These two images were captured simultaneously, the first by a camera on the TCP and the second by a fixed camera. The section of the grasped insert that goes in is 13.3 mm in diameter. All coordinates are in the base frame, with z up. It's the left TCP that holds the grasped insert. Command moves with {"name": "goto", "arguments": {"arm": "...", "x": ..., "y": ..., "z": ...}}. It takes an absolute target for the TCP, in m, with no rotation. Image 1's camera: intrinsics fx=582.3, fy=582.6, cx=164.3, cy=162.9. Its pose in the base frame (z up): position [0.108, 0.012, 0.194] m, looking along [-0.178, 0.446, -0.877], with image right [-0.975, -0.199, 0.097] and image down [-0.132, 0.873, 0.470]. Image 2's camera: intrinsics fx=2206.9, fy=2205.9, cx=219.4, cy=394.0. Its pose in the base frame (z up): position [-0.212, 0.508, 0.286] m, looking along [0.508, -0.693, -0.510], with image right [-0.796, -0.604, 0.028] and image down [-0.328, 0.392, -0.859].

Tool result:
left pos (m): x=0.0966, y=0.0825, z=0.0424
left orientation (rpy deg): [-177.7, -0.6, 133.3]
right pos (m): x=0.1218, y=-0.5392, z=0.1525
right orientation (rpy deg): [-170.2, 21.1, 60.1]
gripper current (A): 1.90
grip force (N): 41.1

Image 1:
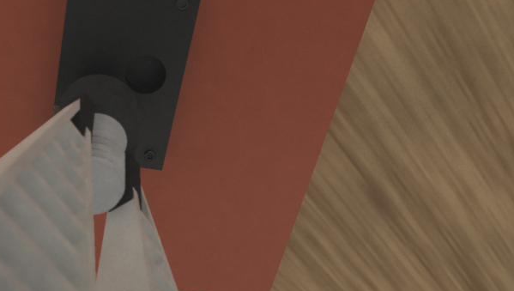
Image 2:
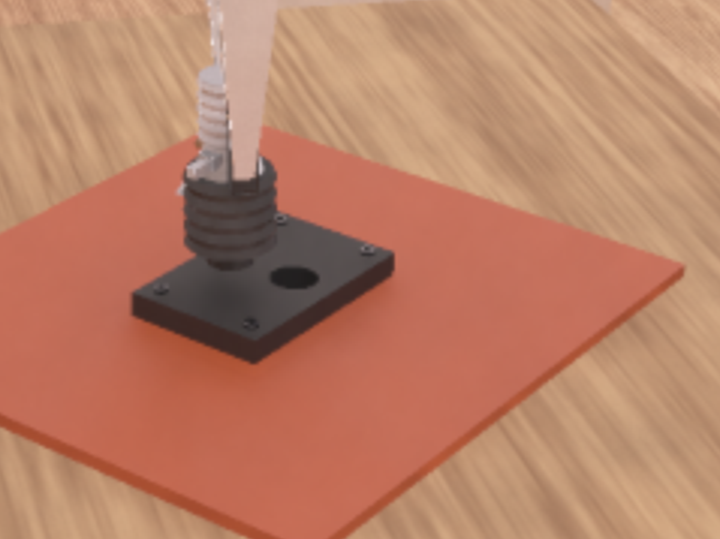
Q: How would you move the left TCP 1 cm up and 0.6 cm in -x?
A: {"name": "goto", "arguments": {"arm": "left", "x": 0.0906, "y": 0.0825, "z": 0.0524}}
